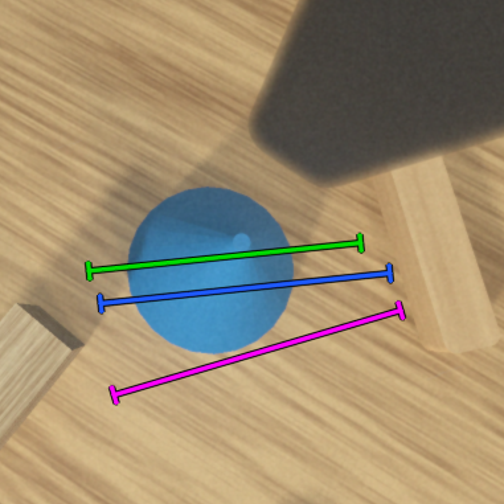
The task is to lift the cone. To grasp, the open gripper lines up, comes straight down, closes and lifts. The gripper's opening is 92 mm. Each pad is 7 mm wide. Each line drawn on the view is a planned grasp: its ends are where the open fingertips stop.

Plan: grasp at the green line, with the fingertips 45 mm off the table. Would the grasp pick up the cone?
Yes.
